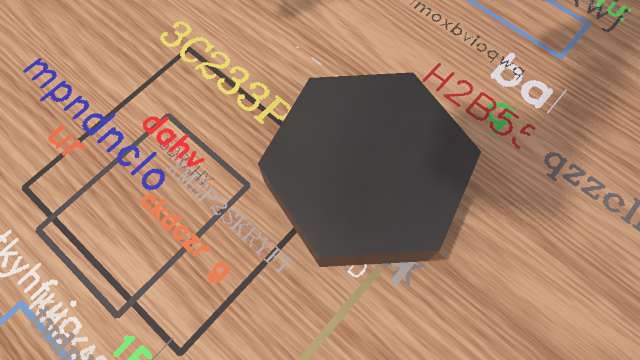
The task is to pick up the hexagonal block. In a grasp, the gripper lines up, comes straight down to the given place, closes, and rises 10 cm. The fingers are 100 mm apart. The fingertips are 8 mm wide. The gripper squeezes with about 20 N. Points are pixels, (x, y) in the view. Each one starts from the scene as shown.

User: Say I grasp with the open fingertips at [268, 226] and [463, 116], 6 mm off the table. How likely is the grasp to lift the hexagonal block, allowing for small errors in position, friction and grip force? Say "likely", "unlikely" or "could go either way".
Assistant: likely

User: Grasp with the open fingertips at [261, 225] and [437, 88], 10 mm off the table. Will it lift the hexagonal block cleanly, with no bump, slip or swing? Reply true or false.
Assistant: true

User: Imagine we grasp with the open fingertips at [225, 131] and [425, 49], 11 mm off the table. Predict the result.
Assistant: It slips out as the fingers close.

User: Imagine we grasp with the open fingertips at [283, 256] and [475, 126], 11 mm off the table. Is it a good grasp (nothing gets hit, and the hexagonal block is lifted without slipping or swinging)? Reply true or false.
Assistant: true

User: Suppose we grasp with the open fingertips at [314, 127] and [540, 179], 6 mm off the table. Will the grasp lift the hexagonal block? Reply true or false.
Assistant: false

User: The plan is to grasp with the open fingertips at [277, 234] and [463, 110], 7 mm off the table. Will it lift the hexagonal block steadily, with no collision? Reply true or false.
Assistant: true

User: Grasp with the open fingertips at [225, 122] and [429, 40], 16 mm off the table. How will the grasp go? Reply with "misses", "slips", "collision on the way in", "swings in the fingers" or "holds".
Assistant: slips

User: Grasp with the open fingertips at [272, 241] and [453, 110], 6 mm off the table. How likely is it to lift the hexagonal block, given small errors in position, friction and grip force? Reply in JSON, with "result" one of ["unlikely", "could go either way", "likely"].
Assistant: {"result": "likely"}

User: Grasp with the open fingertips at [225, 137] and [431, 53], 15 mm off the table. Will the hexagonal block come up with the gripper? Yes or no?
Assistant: No

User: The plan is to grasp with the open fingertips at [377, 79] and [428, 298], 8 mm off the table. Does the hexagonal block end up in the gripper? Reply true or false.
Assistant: true
